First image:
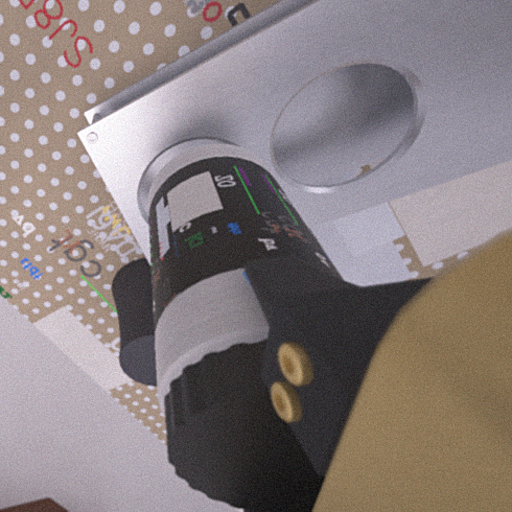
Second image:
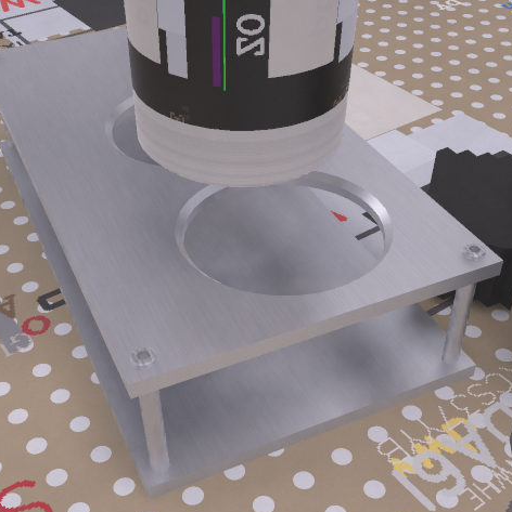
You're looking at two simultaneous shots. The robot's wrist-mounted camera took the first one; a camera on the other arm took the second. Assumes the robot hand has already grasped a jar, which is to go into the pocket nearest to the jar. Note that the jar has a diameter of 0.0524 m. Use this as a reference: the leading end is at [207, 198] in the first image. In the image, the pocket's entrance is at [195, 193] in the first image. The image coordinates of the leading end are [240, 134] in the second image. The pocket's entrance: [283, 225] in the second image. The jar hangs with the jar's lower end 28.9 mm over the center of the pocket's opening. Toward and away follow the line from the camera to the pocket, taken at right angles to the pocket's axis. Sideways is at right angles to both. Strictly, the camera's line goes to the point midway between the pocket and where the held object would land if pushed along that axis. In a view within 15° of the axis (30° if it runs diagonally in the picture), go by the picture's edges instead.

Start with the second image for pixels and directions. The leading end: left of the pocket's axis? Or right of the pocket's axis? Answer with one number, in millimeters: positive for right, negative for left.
-11.4

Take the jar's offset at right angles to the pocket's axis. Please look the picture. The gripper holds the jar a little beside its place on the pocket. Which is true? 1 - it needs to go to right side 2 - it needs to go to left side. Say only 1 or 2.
1

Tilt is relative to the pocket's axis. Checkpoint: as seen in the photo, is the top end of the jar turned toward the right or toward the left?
right

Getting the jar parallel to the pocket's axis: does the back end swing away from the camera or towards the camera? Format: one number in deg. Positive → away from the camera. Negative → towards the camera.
1
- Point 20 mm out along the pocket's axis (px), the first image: [202, 211]
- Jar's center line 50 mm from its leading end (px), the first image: [228, 264]
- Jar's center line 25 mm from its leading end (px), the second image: [241, 39]
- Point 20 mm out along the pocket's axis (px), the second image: [284, 163]
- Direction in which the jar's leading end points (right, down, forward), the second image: [-0.02, 0.73, 0.68]
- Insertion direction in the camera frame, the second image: [0.01, 0.74, 0.67]
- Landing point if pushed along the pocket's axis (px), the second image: [243, 226]
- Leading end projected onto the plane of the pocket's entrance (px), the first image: [197, 173]

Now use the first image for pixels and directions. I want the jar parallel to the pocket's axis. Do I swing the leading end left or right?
Left

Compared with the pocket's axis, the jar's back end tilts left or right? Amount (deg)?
Left, 2°
